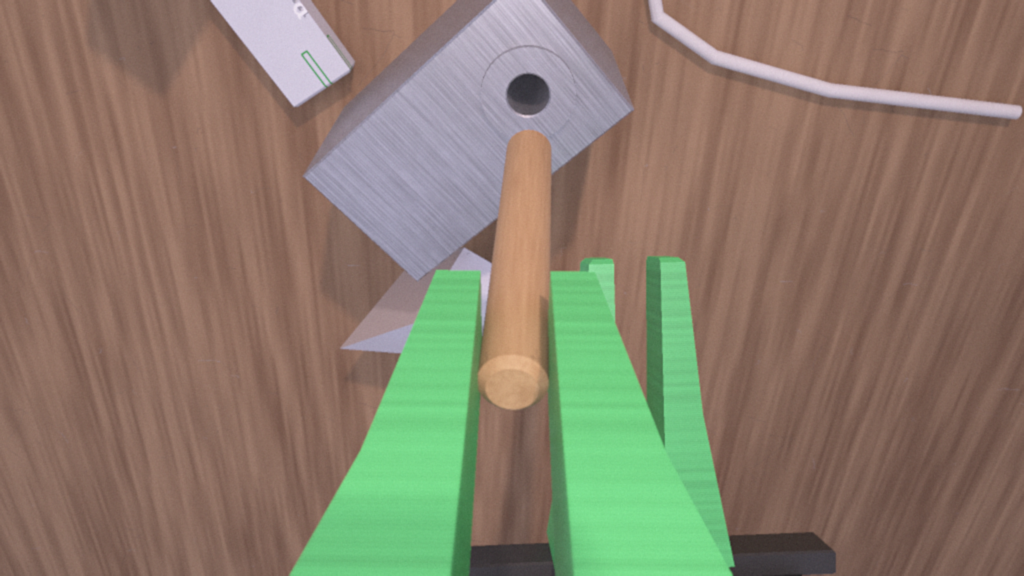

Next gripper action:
Swing the gripped object's back end 2° to the right and 2° toward the viewer, pivoting on its tip. Then slide it straight in.
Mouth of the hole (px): (528, 95)
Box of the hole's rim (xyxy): [506, 74, 549, 116]
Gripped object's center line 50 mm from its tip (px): (519, 286)
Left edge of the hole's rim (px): (506, 96)
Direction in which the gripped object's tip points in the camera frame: [0.05, -0.55, 0.83]
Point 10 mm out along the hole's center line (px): (528, 109)
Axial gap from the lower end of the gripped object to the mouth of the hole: 34.5 mm
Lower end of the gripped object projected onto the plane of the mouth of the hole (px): (527, 95)
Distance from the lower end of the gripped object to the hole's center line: 0.1 mm
